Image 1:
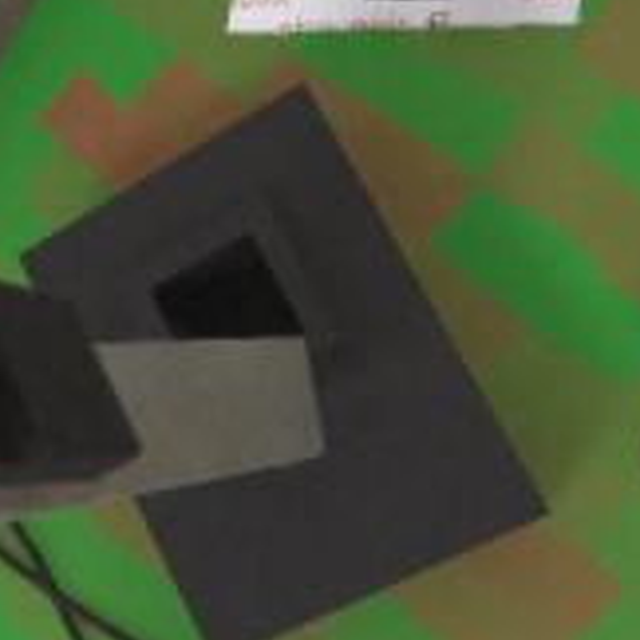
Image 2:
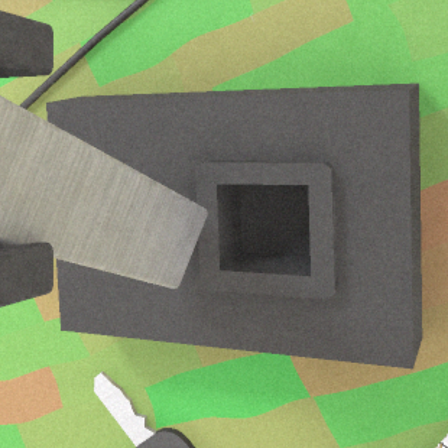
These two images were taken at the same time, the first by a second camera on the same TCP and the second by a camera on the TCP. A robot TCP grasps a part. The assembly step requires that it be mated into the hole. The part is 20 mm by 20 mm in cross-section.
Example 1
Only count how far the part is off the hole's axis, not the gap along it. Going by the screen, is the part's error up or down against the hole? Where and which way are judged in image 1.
The error is down on the screen.

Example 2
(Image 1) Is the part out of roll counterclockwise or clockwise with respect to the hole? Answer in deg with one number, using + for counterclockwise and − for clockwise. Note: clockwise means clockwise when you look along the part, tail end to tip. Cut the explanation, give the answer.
-18

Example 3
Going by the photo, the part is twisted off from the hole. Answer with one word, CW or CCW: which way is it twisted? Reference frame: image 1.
CW

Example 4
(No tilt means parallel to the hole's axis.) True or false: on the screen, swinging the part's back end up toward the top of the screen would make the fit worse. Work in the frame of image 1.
False

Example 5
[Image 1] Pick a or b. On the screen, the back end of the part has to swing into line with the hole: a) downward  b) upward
b

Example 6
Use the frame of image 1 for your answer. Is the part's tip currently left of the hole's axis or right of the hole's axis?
Right

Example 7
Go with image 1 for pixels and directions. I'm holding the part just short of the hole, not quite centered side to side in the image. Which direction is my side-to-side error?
Rightward.

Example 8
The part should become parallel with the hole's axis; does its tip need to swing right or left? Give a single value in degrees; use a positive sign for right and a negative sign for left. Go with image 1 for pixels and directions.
-18
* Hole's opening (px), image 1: [224, 310]
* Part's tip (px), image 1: [260, 406]
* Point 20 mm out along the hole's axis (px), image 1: [200, 289]
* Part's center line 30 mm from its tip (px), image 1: [164, 418]
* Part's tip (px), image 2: [155, 234]
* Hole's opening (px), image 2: [262, 229]
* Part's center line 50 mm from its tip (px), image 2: [62, 198]
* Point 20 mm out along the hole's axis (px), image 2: [239, 248]
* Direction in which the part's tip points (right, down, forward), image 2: [0.48, 0.21, 0.85]
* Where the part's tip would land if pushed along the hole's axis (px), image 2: [175, 222]
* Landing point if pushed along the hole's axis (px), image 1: [273, 414]

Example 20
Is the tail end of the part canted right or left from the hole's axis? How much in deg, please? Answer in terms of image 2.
Left, 1°

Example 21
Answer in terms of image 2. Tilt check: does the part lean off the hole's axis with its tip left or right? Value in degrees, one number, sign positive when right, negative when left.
+1

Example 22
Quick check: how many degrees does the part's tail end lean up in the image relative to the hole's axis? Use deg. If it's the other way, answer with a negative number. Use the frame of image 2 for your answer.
+20

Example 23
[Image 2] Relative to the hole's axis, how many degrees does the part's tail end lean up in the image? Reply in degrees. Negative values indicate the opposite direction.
+20
